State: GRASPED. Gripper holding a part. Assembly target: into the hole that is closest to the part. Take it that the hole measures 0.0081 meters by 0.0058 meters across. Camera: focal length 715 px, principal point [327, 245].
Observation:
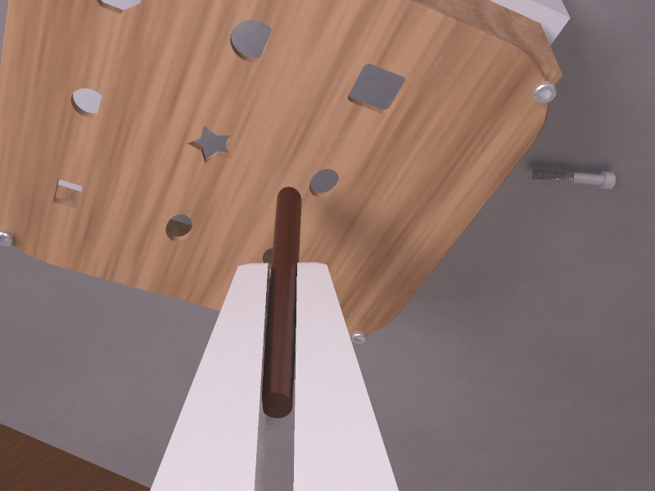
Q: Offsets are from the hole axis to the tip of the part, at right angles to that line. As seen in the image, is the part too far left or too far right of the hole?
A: Too far left
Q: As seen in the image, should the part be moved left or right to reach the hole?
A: Right
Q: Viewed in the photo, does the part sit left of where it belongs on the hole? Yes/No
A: Yes
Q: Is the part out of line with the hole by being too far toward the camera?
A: Yes
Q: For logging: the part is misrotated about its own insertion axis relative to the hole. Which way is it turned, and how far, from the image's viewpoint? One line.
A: counterclockwise 23.6 degrees
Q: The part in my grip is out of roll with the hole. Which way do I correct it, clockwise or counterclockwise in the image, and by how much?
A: Clockwise, by 23.6°.
